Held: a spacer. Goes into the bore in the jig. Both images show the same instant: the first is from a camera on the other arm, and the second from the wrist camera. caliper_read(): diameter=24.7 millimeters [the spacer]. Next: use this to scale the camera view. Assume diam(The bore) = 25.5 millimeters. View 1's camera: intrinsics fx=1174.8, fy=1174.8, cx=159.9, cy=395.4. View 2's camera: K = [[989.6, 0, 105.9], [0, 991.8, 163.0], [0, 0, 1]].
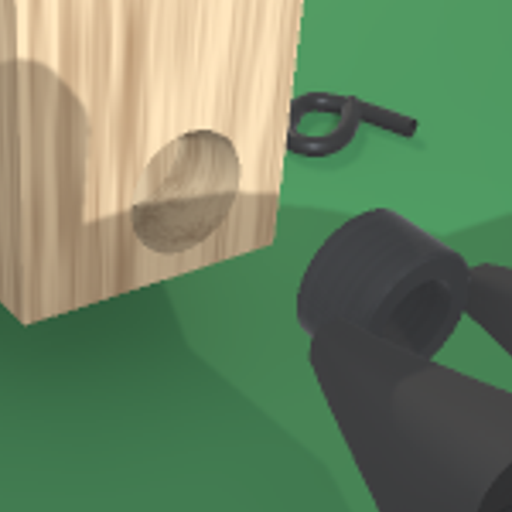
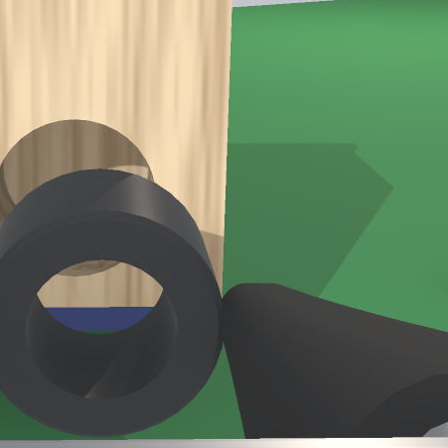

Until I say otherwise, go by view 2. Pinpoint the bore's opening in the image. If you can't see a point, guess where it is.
[74, 199]

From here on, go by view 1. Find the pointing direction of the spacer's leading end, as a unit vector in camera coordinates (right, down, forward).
[-0.57, -0.55, 0.61]

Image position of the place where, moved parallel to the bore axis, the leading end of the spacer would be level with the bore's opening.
[201, 171]

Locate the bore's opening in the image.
[187, 193]

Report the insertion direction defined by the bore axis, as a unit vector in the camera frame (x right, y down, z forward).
[-0.57, -0.53, 0.63]

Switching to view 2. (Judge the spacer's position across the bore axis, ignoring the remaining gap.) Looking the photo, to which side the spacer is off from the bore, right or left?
Right

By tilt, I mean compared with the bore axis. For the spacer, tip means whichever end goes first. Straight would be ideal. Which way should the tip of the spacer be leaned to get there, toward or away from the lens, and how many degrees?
Away from the lens, 2°

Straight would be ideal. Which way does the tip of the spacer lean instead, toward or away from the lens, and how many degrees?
Toward the lens, 2°

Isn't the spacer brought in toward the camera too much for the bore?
Yes

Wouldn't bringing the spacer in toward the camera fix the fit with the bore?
No

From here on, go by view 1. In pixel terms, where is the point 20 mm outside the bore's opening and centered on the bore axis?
[252, 239]

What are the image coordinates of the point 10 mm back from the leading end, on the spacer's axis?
[395, 306]

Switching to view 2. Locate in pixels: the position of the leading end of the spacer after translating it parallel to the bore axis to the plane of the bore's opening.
[95, 175]

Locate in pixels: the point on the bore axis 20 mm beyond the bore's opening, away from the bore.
[73, 240]

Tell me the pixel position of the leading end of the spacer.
[99, 273]

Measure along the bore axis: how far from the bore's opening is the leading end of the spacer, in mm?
42.8 mm

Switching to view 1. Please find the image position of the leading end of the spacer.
[354, 275]
